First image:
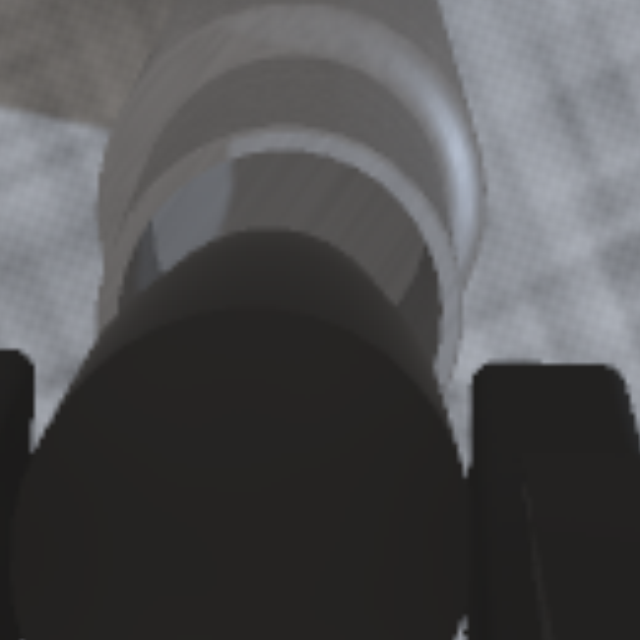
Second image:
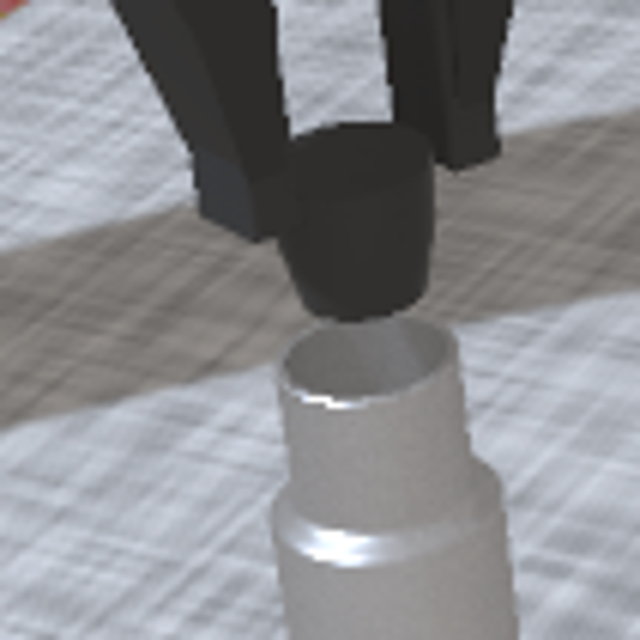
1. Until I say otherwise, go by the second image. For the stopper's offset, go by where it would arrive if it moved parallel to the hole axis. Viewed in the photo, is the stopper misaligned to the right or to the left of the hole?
Right
